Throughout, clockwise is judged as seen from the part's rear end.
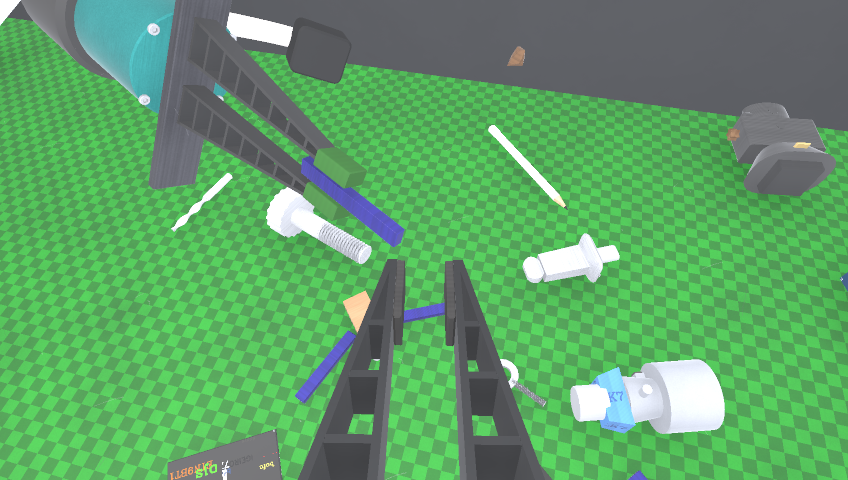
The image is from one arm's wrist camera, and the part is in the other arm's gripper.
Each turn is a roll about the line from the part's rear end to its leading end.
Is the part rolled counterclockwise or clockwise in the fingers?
clockwise
